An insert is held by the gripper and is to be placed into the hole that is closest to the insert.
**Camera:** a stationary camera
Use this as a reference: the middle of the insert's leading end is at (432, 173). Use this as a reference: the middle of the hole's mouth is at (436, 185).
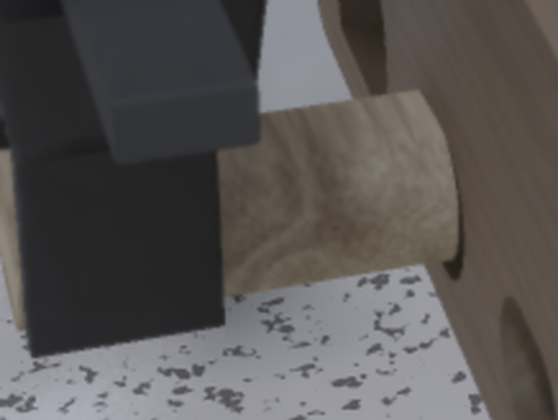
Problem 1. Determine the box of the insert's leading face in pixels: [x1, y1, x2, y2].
[408, 90, 458, 259]
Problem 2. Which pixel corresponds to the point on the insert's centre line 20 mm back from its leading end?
(253, 201)
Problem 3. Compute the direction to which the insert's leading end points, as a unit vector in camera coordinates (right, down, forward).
[0.93, -0.11, 0.35]
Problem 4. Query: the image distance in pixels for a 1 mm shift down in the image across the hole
9.0
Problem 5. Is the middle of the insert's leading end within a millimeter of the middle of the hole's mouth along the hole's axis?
yes
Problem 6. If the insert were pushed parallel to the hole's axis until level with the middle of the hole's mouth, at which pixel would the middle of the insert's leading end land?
(437, 173)
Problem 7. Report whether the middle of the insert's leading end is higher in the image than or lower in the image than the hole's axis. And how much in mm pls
1.4 mm higher
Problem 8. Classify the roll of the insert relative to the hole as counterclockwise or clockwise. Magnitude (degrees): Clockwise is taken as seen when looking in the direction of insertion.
6° counterclockwise
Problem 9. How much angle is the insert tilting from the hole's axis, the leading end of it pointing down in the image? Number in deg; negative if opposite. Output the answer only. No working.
0
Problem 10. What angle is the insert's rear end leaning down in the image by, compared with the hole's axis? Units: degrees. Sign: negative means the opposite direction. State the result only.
0
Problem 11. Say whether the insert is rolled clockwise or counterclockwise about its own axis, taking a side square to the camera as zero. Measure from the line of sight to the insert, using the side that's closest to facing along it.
clockwise
